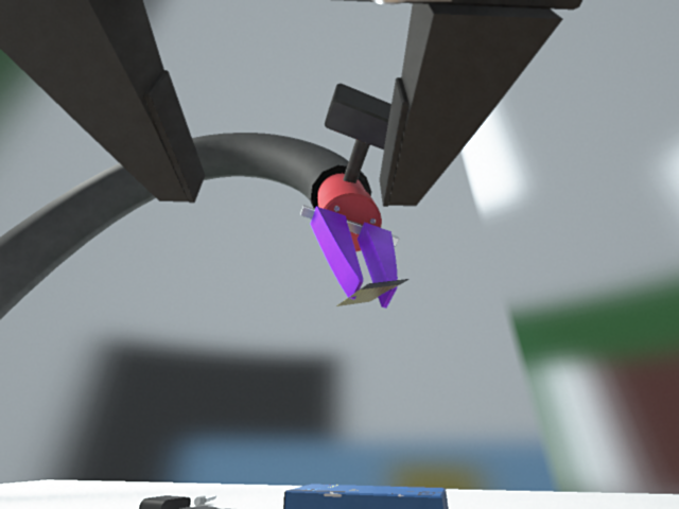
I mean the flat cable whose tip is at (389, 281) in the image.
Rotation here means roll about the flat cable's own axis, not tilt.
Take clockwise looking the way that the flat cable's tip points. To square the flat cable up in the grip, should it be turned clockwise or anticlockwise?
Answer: Anticlockwise

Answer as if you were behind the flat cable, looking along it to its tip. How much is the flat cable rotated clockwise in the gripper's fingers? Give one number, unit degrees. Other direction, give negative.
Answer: 22.3
